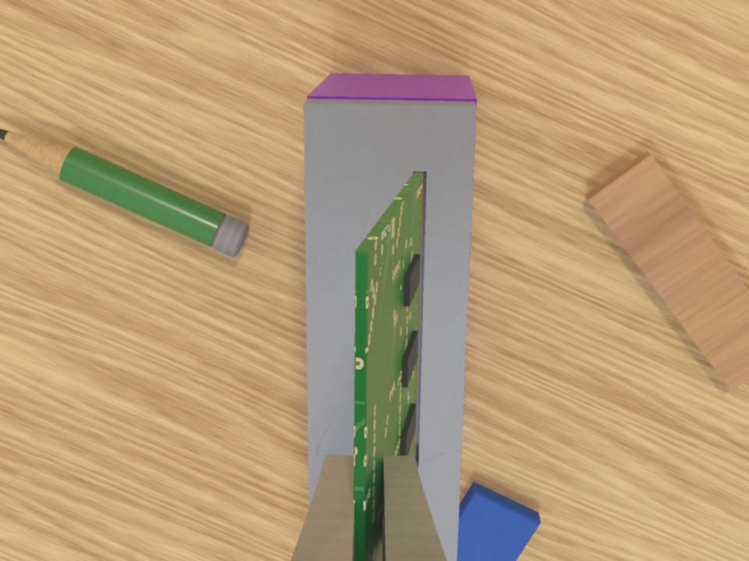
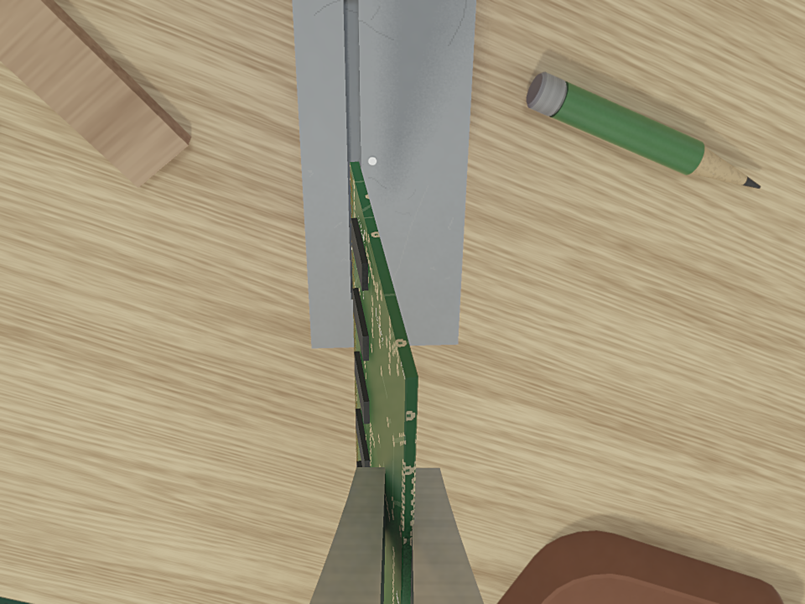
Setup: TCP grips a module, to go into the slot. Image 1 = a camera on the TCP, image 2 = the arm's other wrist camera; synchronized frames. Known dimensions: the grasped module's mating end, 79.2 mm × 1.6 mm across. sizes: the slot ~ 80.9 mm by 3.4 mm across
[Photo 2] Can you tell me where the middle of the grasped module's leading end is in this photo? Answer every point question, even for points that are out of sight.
[357, 344]

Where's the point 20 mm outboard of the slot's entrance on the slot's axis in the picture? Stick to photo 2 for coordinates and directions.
[355, 196]

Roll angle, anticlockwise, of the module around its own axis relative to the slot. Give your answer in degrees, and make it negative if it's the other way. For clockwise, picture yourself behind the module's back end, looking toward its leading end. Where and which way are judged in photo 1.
0

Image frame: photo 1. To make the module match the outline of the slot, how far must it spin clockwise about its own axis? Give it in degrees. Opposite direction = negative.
0

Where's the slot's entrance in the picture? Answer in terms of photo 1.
[415, 327]

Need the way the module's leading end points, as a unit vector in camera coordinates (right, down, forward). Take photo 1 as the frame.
[0.16, -0.27, 0.95]

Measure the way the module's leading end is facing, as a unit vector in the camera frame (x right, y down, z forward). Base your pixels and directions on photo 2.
[-0.16, -0.56, 0.81]

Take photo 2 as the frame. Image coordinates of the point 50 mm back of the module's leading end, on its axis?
[397, 542]

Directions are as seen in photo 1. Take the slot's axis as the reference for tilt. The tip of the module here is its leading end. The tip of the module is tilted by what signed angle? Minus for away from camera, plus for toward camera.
-2°

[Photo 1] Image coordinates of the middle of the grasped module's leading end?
[413, 377]

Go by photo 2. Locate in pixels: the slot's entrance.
[354, 160]

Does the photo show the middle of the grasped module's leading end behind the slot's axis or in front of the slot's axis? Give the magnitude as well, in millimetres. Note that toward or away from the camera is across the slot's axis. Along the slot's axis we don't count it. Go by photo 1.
in front, 12.6 mm

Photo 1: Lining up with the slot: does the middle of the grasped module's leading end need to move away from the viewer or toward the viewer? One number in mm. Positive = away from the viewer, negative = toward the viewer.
12.6

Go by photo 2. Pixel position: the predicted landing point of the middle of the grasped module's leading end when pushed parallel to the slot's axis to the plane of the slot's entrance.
[353, 207]

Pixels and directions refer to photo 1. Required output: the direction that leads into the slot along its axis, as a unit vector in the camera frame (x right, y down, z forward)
[0.06, -0.31, 0.95]

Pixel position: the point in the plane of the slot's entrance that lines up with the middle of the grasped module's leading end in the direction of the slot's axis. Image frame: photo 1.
[418, 280]

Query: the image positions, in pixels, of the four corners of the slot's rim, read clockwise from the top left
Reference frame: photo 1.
[412, 171], [426, 172], [418, 467], [406, 466]

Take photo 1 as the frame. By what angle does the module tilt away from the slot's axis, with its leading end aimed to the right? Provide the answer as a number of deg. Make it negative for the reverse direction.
6

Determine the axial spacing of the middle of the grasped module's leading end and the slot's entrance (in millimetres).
60.0 mm

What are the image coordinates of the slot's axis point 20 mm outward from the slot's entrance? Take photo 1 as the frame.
[414, 357]

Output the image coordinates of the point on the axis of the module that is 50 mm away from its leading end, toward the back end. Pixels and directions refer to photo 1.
[369, 507]
